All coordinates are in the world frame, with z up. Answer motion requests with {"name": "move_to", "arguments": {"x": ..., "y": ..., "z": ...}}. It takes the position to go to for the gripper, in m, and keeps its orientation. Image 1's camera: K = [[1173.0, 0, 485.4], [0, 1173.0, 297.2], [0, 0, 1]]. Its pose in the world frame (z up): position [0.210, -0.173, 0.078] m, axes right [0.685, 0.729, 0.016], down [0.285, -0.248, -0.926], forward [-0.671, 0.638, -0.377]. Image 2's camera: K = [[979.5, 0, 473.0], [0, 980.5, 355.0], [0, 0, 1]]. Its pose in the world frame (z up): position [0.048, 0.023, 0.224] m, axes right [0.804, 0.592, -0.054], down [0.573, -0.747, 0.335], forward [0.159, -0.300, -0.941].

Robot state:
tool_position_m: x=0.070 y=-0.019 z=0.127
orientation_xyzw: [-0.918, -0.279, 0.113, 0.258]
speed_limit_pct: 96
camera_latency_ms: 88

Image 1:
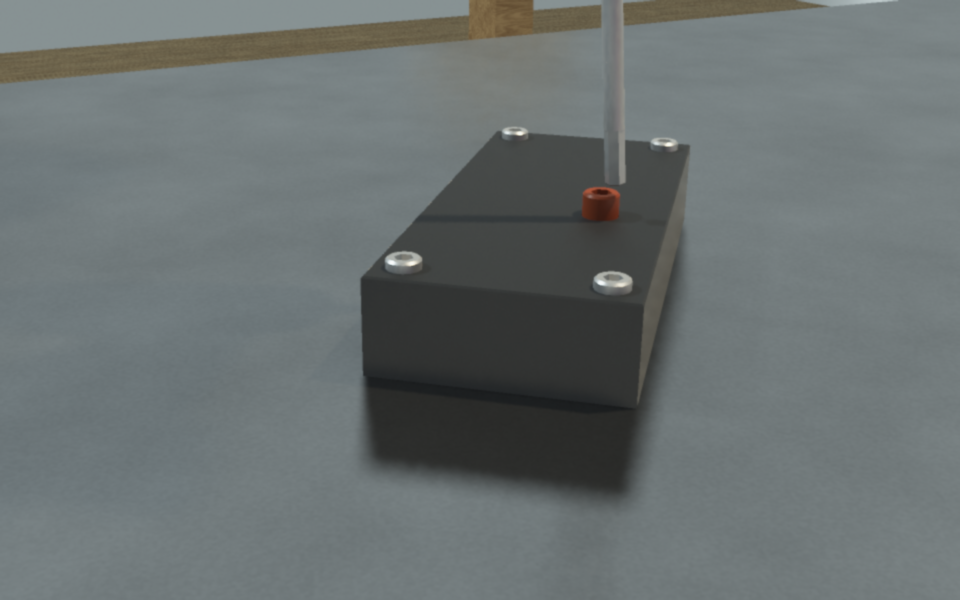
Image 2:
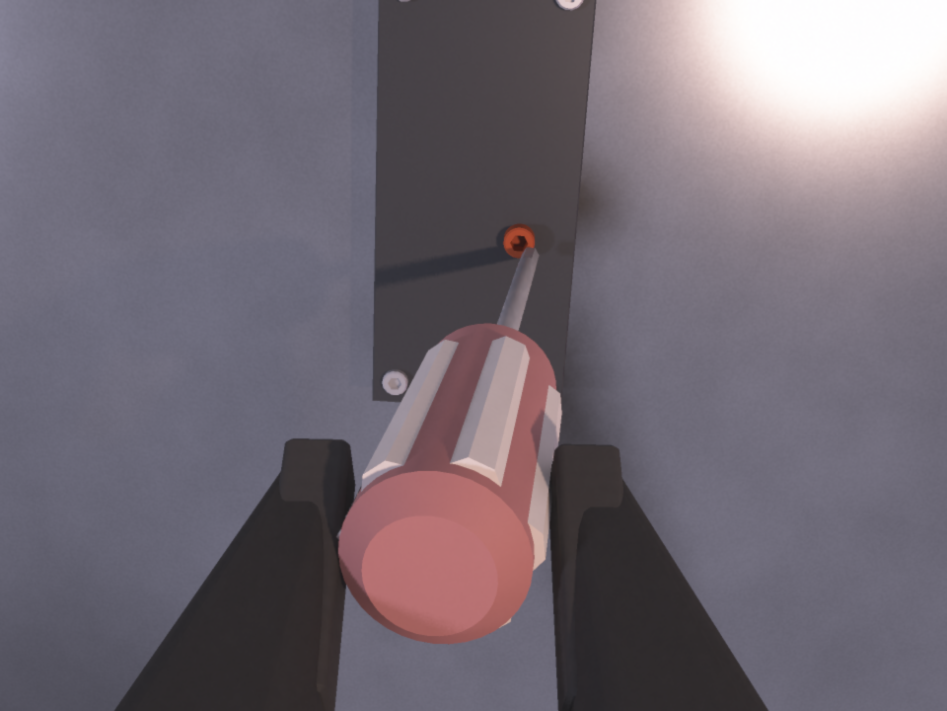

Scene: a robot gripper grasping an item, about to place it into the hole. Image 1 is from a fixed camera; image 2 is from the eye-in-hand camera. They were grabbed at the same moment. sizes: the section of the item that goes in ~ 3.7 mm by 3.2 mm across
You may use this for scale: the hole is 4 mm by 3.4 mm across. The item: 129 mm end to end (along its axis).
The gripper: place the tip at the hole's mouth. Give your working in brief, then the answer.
Now at x=0.070 y=-0.019 z=0.127
Move by x=-0.003 y=0.000 z=-0.002
x: 0.070 - 0.003 = 0.067
y: -0.019 + 0.000 = -0.019
z: 0.127 - 0.002 = 0.125
Final answer: {"name": "move_to", "arguments": {"x": 0.067, "y": -0.019, "z": 0.125}}

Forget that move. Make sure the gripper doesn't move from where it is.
{"name": "move_to", "arguments": {"x": 0.070, "y": -0.019, "z": 0.127}}
